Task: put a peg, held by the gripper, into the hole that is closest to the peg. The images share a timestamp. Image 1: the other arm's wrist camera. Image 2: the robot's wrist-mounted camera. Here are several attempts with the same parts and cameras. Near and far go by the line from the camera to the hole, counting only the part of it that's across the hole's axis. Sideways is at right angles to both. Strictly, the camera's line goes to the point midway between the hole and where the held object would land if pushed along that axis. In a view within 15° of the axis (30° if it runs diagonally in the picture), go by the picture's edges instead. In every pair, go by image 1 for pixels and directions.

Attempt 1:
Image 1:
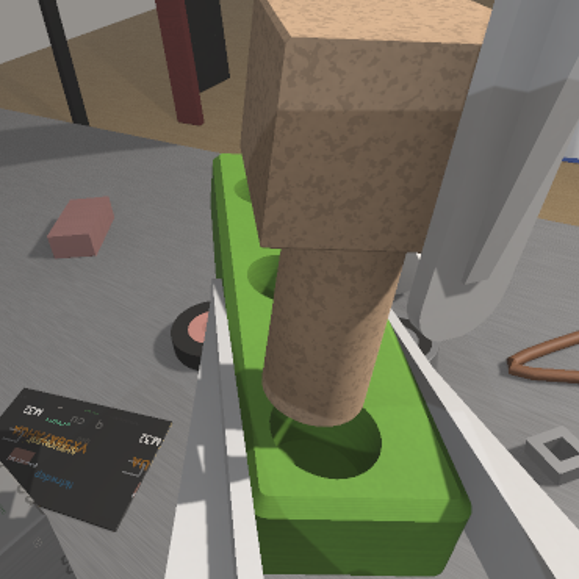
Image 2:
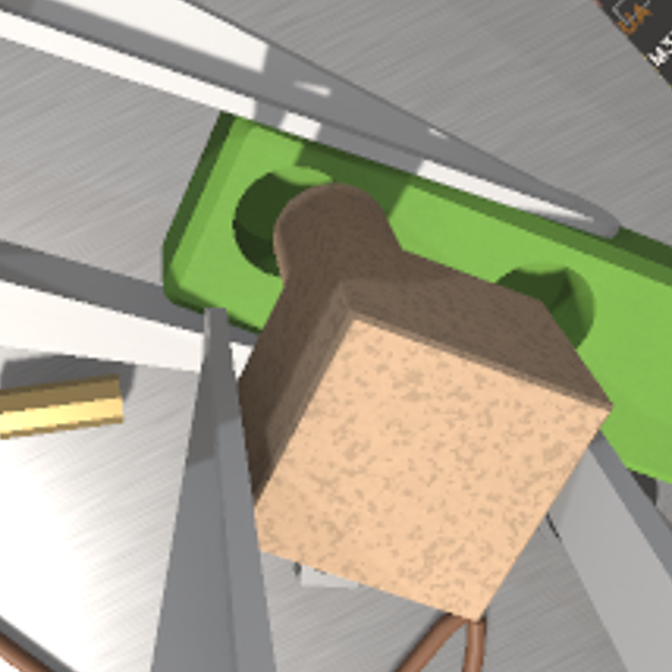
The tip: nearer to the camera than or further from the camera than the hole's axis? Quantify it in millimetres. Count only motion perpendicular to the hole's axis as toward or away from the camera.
Further, 3.4 mm
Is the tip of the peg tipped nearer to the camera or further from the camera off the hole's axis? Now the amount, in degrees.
Nearer, 1 degree
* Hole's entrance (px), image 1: (324, 429)

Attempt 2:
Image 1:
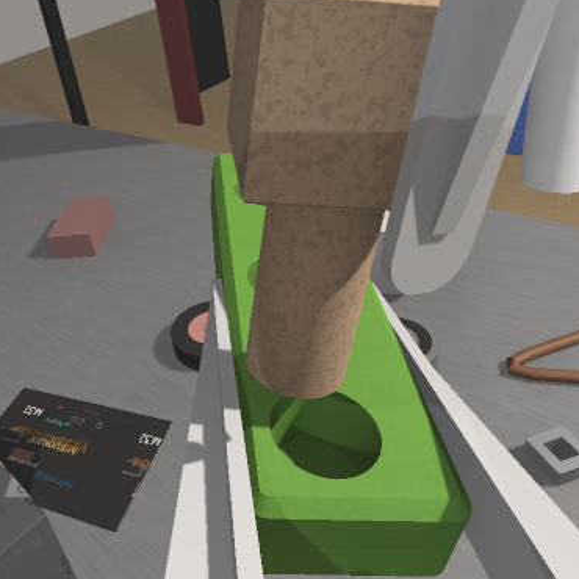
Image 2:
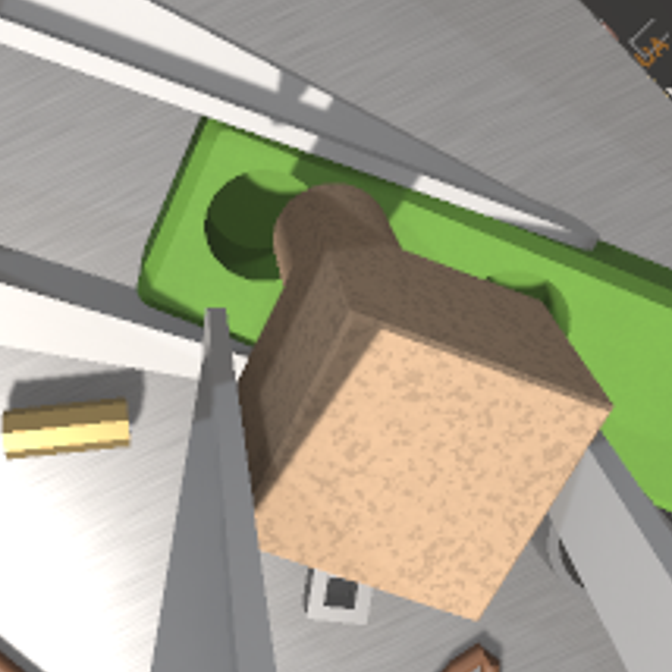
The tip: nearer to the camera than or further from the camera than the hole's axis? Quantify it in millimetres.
Further, 6.2 mm
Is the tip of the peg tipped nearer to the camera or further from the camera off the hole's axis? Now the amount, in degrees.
Nearer, 5 degrees
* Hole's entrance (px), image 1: (324, 429)

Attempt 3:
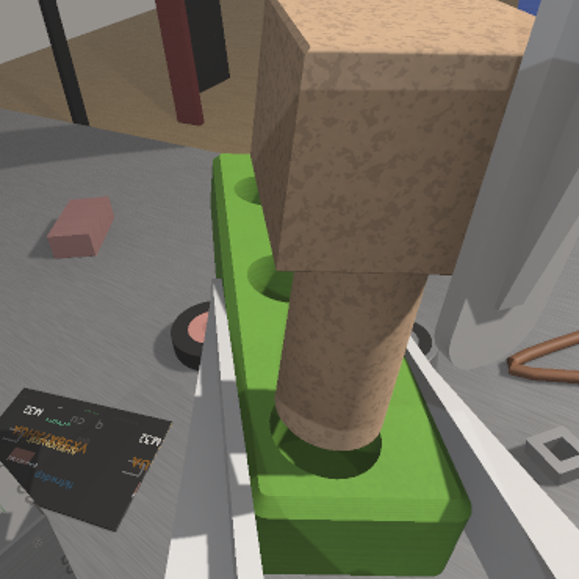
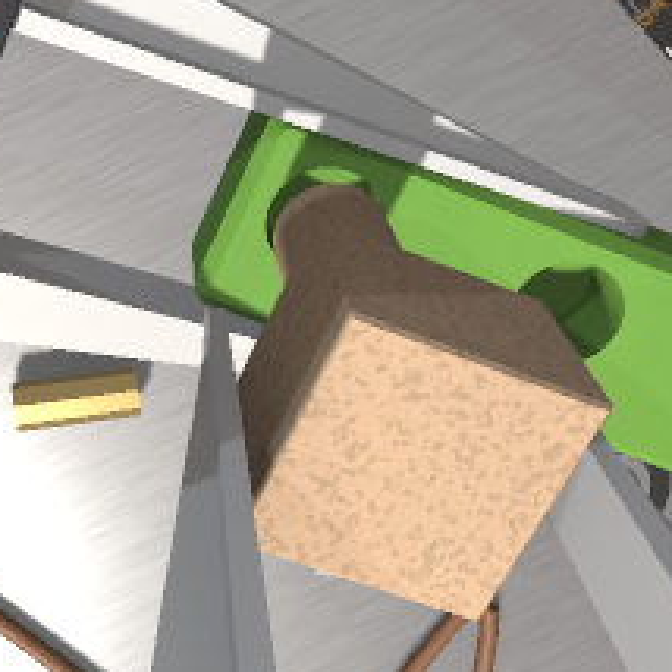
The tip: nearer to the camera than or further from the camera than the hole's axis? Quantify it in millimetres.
Nearer, 0.3 mm
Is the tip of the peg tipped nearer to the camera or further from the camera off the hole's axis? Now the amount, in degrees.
0 degrees
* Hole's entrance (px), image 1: (324, 429)

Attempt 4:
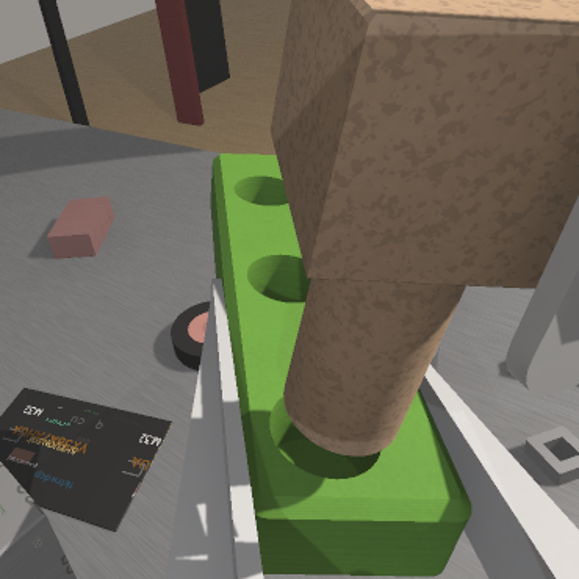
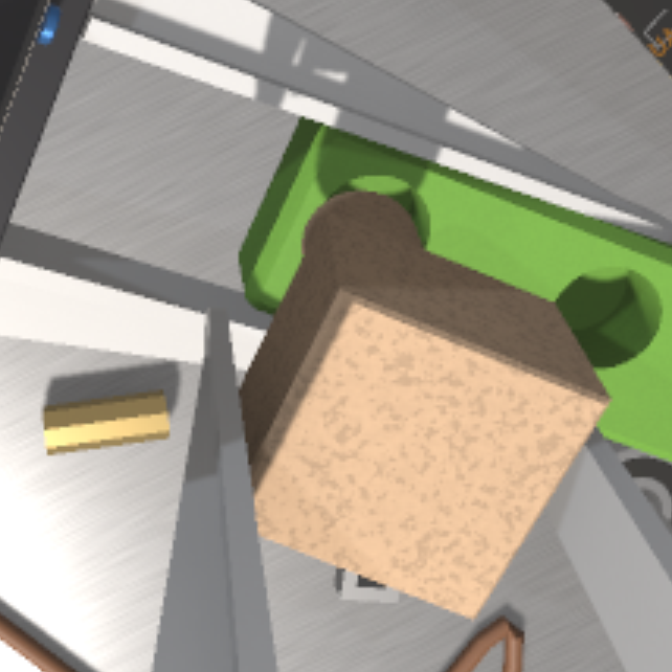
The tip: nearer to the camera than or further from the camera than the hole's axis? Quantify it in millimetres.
Nearer, 4.3 mm
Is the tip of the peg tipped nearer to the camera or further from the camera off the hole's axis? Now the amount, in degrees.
Further, 4 degrees
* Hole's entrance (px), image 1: (324, 429)
